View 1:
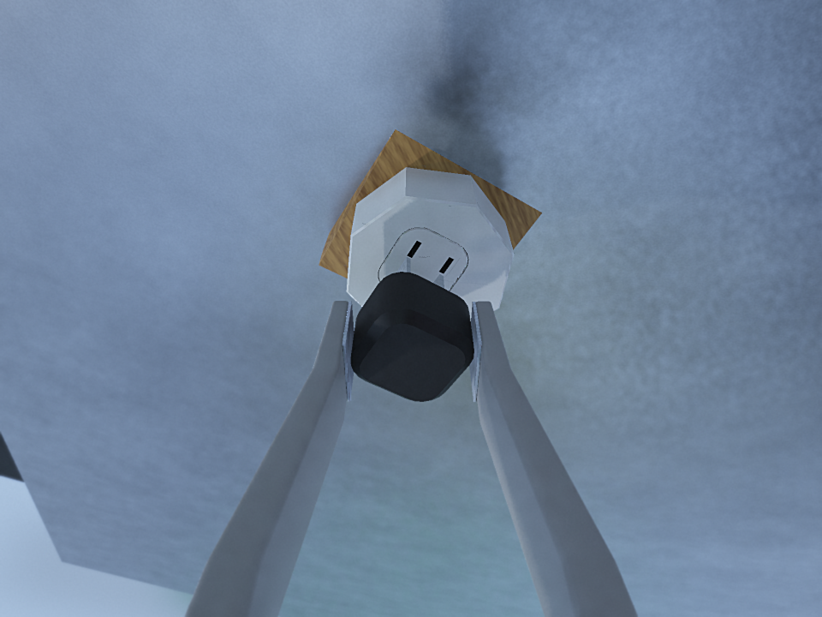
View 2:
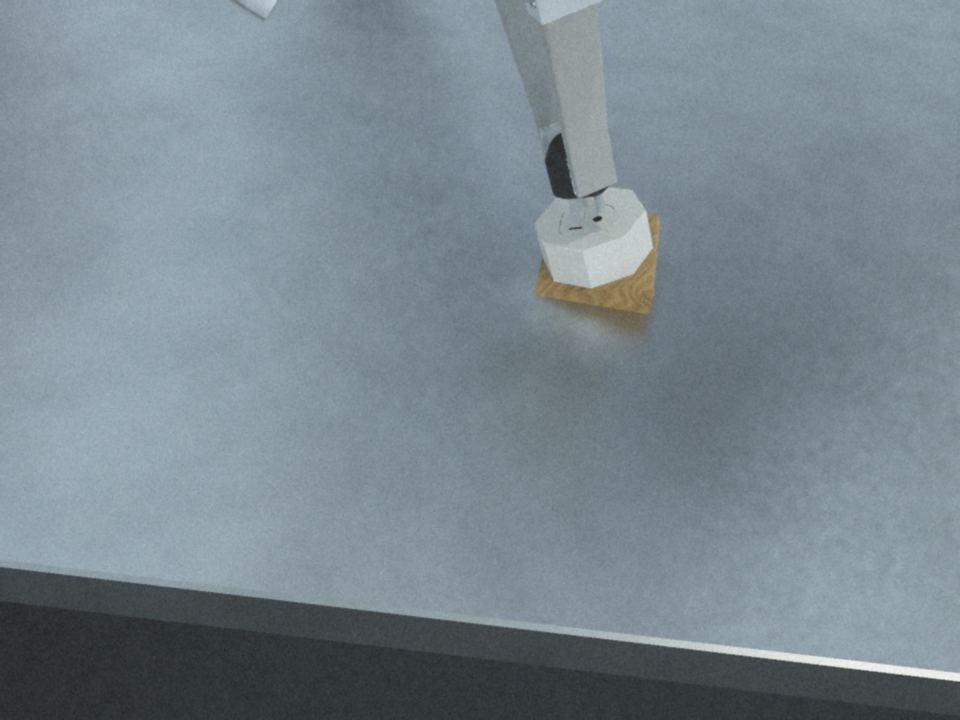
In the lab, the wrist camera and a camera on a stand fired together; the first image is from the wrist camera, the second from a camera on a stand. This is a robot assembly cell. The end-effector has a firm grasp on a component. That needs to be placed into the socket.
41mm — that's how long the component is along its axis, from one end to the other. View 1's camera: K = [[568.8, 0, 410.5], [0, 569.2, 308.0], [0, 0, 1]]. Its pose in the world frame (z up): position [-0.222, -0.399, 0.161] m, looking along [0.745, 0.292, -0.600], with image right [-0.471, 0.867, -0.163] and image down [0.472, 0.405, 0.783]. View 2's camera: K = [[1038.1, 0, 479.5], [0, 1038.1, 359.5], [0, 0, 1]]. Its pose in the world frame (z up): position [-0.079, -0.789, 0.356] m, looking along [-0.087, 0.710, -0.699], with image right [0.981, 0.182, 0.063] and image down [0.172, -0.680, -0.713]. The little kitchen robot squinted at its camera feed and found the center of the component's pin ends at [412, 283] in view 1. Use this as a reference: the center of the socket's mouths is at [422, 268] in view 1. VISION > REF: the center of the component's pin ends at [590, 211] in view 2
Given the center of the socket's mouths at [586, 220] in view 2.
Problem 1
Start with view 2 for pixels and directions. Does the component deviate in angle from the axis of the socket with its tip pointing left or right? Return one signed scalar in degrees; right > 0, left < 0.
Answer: 0.0
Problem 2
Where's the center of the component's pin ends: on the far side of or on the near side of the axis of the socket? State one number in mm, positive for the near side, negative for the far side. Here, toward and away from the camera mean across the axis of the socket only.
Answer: +2.9
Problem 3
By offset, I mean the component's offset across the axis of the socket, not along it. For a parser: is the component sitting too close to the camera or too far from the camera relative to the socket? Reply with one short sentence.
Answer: It is too close to the camera.
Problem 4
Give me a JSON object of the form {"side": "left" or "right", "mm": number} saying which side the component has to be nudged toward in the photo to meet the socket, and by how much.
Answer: {"side": "left", "mm": 2.8}
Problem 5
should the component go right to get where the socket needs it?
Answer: no
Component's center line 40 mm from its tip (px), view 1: [412, 363]
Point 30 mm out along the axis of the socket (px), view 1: [424, 321]
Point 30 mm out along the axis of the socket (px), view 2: [575, 171]
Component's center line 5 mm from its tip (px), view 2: [588, 203]
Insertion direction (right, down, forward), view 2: [0.26, 0.73, 0.63]
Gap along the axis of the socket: 6.6 mm
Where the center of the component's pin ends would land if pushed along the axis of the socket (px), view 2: [592, 221]
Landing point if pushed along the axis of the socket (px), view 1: [412, 273]
